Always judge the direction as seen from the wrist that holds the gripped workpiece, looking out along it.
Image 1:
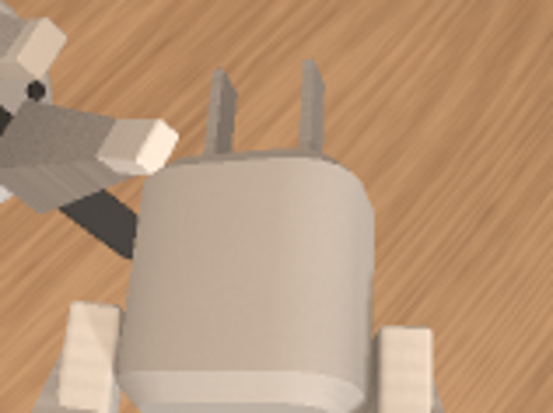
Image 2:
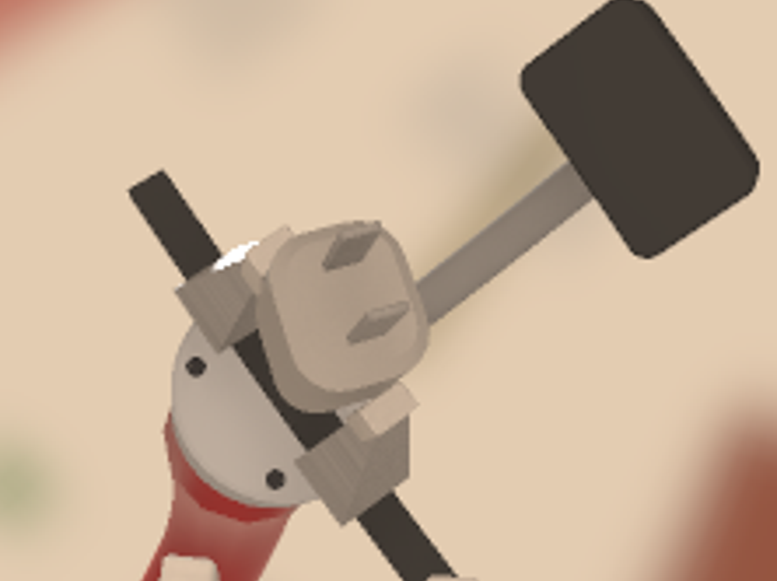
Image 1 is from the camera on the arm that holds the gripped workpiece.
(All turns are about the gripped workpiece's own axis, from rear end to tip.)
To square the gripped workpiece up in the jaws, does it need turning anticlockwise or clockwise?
Clockwise
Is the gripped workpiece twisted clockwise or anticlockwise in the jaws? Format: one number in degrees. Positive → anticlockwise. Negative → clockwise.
18
